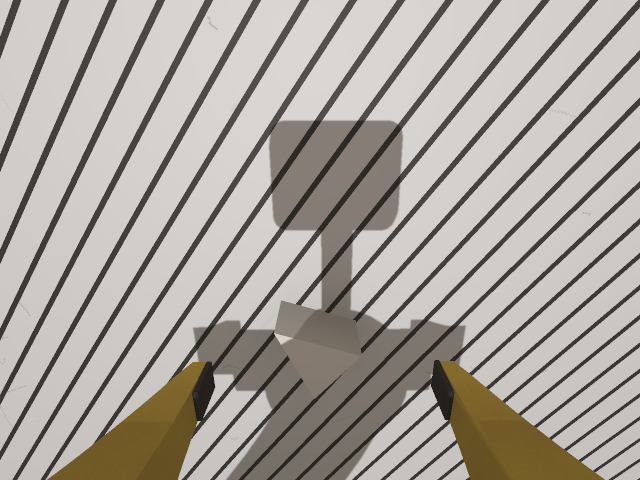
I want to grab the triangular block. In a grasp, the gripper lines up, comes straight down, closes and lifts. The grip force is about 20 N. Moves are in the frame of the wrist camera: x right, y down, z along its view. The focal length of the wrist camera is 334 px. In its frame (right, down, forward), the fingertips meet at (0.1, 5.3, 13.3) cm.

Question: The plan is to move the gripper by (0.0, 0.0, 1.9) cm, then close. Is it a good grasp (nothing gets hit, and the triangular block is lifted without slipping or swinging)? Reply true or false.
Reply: true
